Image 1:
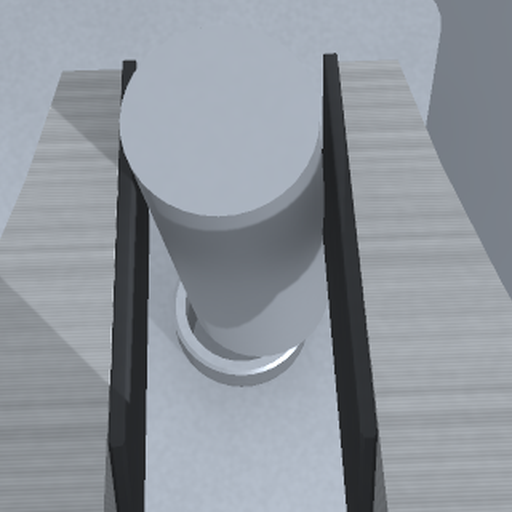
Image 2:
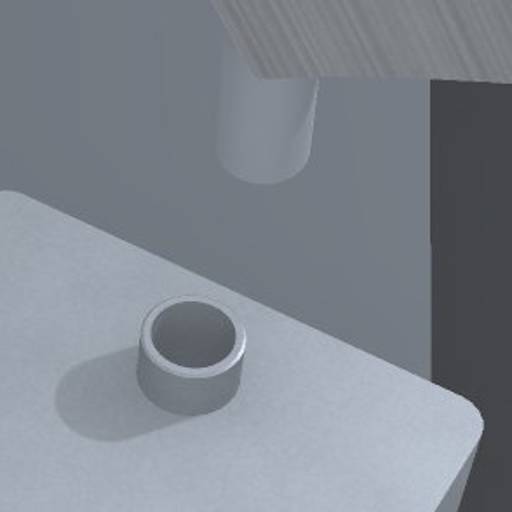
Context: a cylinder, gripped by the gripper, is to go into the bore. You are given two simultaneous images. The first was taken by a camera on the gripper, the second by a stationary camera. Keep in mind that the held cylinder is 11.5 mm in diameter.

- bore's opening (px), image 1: (241, 305)
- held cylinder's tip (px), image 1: (259, 287)
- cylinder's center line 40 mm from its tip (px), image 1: (225, 144)
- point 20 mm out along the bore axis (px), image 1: (239, 266)
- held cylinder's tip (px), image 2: (262, 148)
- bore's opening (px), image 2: (193, 334)
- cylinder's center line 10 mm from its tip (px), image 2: (268, 93)
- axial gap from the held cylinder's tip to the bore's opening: 3.8 cm
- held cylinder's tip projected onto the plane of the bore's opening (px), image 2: (234, 335)
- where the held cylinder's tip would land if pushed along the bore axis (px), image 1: (259, 356)
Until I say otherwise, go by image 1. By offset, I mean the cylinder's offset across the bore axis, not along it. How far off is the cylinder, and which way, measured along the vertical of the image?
5 mm toward the bottom
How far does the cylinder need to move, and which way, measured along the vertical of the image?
5 mm toward the top
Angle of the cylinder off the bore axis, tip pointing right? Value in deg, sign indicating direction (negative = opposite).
3
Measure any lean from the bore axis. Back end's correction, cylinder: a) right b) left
a
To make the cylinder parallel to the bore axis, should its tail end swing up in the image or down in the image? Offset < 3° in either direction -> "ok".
ok
